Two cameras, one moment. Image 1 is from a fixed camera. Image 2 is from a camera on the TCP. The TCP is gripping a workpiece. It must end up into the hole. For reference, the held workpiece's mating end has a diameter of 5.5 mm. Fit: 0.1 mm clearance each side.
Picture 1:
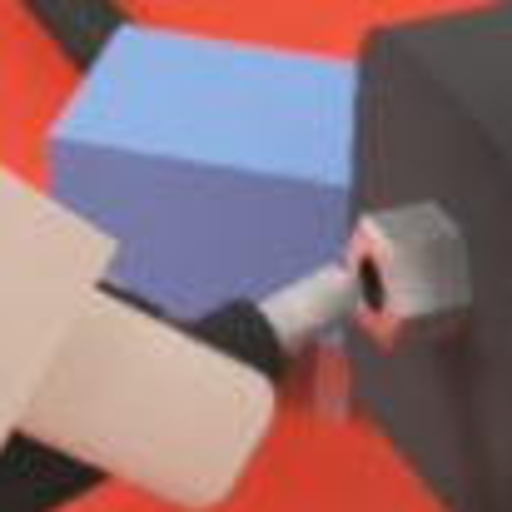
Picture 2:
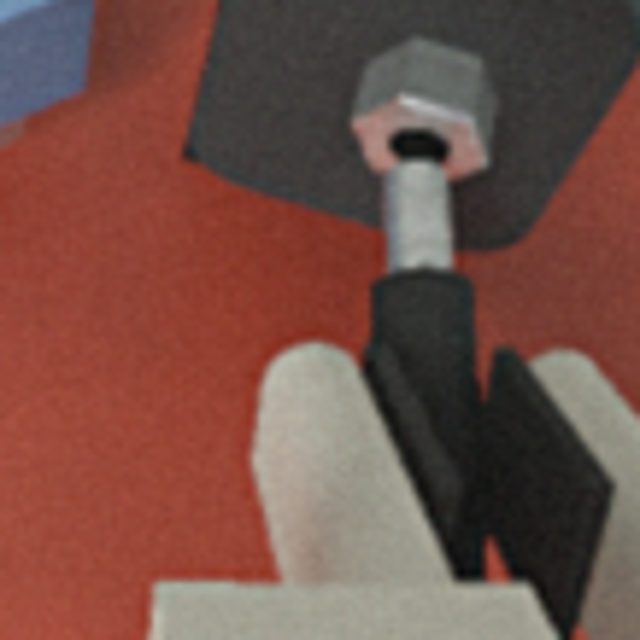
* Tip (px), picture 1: (347, 288)
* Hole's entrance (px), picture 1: (371, 283)
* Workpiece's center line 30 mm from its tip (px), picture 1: (93, 432)
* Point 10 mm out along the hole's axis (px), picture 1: (273, 304)
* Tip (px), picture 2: (414, 168)
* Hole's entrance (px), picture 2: (419, 147)
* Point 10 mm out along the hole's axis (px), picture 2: (400, 239)
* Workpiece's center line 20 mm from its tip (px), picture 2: (426, 390)
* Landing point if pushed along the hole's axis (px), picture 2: (418, 147)
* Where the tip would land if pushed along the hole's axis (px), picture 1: (371, 283)
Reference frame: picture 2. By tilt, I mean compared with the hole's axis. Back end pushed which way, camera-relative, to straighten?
Toward the camera.
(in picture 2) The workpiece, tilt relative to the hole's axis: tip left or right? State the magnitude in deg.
Left, 14°
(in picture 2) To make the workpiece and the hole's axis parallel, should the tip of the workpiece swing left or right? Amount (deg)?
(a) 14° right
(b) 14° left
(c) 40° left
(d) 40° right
a
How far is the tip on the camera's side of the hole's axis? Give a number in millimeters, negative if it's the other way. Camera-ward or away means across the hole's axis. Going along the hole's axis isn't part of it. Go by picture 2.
0.0
